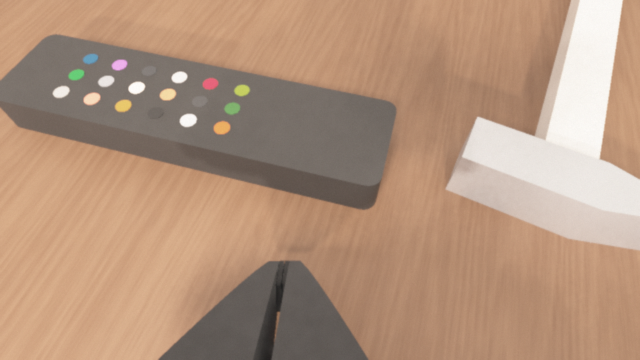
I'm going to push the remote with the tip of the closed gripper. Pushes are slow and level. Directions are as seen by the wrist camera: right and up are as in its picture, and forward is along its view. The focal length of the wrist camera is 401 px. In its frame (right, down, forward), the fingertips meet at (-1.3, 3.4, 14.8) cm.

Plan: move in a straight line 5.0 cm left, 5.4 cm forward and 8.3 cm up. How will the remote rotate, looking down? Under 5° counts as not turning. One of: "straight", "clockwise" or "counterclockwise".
counterclockwise

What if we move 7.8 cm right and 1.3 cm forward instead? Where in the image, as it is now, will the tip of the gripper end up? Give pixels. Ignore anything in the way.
(482, 265)

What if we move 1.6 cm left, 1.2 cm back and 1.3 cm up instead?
(234, 241)

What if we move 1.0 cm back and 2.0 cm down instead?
(282, 338)

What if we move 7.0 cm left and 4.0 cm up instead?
(95, 164)
